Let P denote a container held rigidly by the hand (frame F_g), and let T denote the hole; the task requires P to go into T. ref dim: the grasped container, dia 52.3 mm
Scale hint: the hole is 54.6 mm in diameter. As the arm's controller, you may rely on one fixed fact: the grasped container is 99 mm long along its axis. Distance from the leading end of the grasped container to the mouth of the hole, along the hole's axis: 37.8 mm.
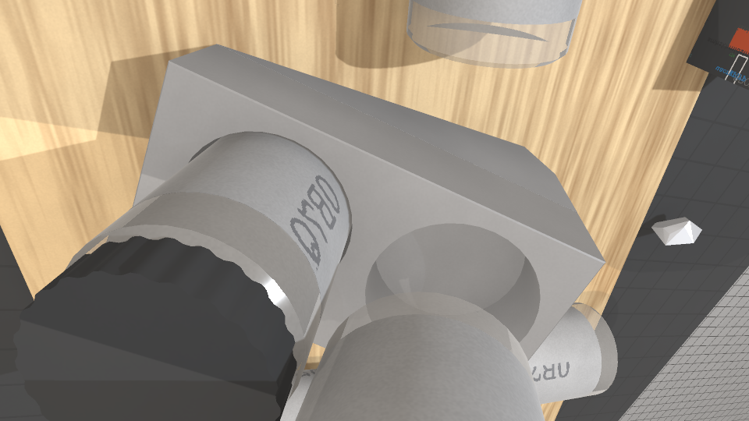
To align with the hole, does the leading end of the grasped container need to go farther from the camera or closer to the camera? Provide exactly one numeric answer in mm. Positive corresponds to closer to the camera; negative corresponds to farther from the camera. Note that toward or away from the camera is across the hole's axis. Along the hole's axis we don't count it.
-1

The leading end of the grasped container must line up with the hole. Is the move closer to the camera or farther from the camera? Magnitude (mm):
1 mm farther

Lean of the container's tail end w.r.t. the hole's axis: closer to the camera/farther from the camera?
closer
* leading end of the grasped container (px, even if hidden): (423, 383)
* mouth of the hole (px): (450, 300)
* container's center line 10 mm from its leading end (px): (422, 410)
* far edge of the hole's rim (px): (450, 367)
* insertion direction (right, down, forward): [0.11, -0.43, 0.90]
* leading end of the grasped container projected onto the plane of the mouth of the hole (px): (426, 296)
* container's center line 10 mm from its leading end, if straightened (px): (422, 415)
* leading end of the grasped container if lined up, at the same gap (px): (454, 389)
